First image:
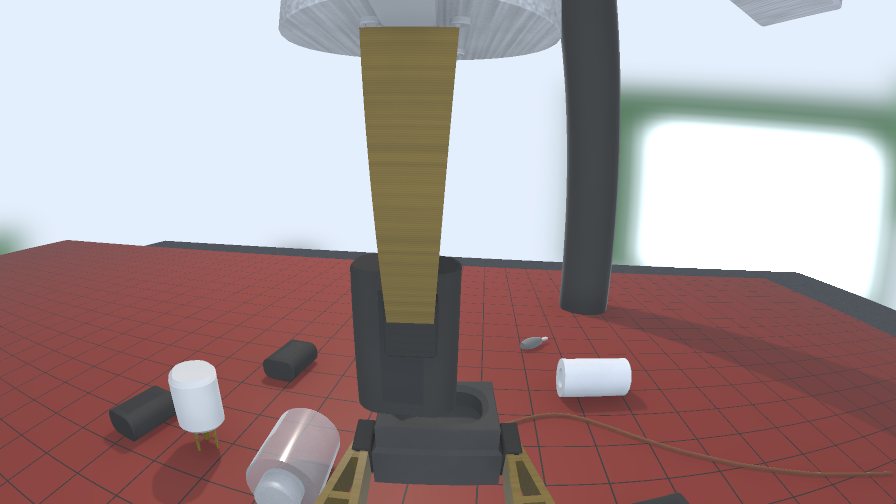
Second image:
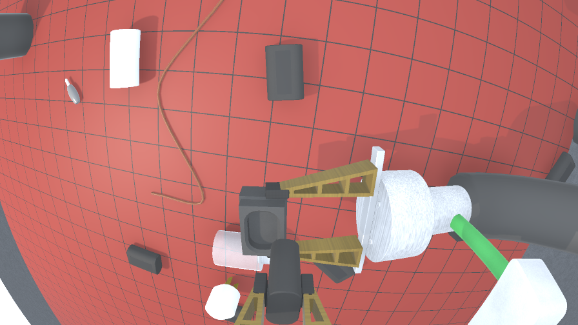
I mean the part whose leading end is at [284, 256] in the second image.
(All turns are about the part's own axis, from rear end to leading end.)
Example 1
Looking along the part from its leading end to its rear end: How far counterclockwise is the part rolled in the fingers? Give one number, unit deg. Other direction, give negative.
4.2
